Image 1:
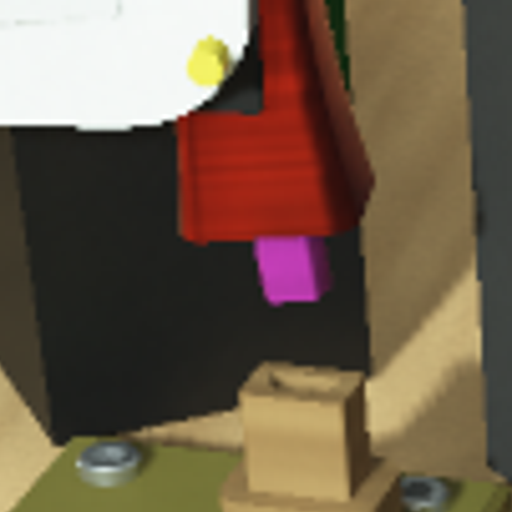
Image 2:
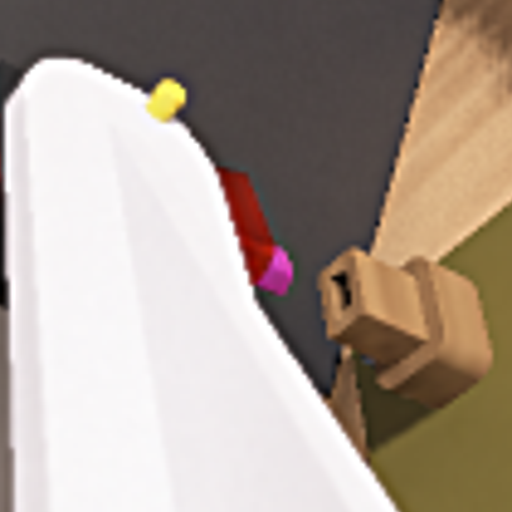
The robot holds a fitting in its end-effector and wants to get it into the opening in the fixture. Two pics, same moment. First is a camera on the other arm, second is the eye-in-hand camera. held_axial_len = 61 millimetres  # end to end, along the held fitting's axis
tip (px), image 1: x=295, y=294
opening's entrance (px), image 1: x=301, y=383
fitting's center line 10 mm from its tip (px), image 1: x=270, y=159
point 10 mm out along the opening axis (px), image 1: x=290, y=251
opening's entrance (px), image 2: x=340, y=292
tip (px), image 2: x=282, y=270
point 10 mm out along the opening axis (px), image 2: x=255, y=253
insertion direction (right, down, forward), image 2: [0.84, 0.41, 0.36]
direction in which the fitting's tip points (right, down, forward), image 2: [0.82, 0.37, 0.44]
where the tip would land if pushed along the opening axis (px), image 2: x=337, y=296
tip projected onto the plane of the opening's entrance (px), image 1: x=303, y=380

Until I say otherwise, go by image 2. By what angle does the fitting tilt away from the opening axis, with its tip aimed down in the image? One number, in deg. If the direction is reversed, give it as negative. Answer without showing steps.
-2

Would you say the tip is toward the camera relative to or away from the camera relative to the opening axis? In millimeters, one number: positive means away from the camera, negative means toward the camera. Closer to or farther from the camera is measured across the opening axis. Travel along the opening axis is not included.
0.3

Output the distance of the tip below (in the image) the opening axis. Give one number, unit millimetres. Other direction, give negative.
0.4
